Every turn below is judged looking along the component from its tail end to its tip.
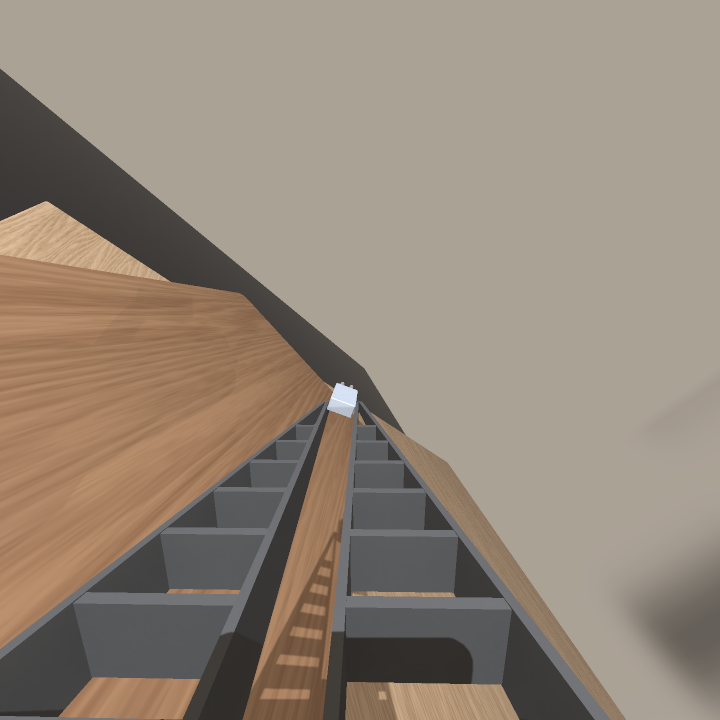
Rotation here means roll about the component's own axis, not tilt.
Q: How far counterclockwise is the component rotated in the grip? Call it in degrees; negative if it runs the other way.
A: -20
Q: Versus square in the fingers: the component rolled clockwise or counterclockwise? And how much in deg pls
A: clockwise, 20°
